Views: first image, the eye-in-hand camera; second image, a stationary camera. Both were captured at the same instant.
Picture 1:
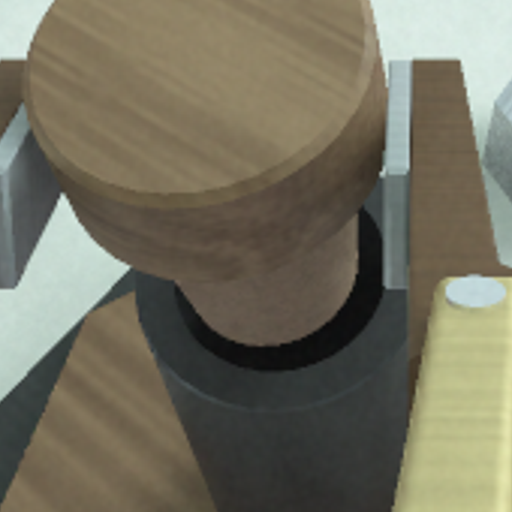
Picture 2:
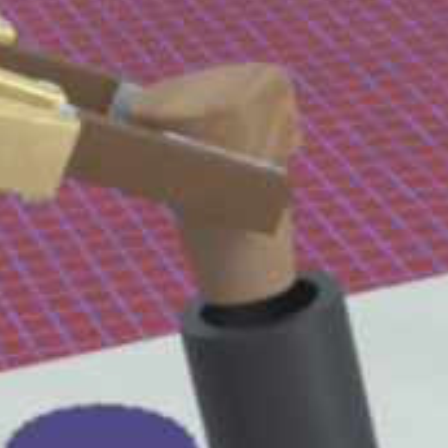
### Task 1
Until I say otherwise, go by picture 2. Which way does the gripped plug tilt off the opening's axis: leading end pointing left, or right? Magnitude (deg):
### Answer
Left, 1°
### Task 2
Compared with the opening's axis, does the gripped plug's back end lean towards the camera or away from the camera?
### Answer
Away
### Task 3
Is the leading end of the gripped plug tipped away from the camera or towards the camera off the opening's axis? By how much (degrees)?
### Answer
Towards, 3°
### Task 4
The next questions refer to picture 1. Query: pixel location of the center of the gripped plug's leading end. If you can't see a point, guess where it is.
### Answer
(272,265)
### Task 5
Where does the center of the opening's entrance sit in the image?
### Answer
(280,269)
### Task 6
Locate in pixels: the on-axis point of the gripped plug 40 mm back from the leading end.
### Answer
(206,72)
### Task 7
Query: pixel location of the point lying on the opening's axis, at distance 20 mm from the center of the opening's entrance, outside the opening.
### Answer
(261,188)
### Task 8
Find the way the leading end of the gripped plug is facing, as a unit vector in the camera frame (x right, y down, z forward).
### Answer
[0.09, 0.65, 0.76]
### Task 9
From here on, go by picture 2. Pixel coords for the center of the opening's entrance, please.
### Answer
(259,302)
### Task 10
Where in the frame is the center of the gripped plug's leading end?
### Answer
(248,286)
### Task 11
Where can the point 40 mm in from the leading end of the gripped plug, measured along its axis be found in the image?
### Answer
(209,107)
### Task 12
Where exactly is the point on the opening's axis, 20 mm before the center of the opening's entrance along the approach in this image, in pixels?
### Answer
(238,216)
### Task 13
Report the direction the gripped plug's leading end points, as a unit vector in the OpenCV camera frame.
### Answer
[0.24, 0.93, 0.26]
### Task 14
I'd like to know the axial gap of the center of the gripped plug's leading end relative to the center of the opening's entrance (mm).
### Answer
4.0 mm
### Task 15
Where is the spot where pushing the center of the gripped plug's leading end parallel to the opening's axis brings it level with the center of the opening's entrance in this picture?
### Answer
(252,303)
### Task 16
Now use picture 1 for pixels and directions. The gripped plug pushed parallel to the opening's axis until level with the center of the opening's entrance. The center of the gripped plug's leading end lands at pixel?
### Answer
(276,280)
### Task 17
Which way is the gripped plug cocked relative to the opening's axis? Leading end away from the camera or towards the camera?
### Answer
Towards
